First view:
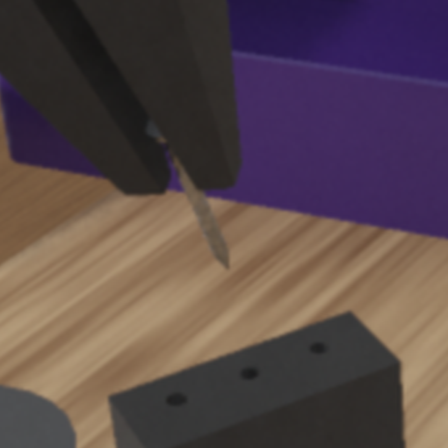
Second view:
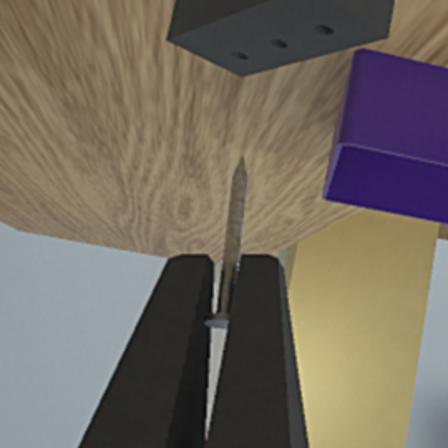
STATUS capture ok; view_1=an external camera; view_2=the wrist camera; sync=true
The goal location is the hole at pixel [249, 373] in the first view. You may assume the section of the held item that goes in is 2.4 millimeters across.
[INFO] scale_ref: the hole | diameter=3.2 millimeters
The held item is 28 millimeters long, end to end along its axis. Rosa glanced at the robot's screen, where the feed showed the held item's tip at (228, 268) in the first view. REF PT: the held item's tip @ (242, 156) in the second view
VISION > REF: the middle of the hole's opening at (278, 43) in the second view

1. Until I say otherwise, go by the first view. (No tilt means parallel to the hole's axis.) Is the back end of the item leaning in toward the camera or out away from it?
toward
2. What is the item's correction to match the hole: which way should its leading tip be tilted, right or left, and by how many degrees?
Left, 13 degrees
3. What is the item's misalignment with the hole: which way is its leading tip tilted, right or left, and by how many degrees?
Right, 13 degrees
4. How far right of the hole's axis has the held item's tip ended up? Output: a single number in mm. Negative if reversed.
-1
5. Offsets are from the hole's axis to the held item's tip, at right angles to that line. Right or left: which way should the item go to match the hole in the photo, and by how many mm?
Right, 1 mm
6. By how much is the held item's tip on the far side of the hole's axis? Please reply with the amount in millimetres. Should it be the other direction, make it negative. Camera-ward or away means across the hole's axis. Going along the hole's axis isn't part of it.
-5
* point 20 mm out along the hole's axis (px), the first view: (238, 264)
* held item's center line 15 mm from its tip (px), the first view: (195, 194)
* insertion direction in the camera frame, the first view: [0.02, 0.87, 0.50]
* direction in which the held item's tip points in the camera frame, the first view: [0.21, 0.73, 0.66]
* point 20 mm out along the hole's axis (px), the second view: (256, 151)
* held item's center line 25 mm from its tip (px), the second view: (225, 304)
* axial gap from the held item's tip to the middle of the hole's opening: 23 mm
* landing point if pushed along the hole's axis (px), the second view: (270, 28)
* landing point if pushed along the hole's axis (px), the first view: (242, 395)
